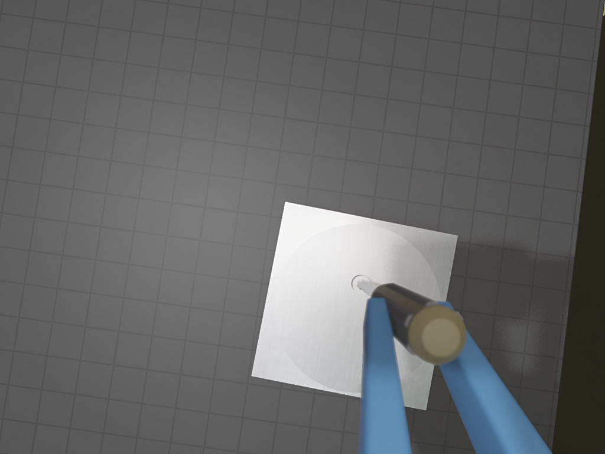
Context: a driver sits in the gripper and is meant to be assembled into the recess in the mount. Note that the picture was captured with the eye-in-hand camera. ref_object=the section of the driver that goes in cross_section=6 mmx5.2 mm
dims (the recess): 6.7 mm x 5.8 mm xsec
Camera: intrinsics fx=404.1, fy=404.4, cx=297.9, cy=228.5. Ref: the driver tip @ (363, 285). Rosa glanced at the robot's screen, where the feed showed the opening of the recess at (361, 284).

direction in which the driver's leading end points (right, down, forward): [0.00, 0.03, 1.00]
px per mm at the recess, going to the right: 1.6
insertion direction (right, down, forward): [0.00, 0.03, 1.00]
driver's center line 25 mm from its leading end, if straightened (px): (370, 290)
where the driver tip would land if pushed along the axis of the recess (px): (361, 283)
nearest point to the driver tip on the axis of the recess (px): (363, 286)
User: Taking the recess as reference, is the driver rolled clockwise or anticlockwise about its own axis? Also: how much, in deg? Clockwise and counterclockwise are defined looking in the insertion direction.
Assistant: anticlockwise, 8°
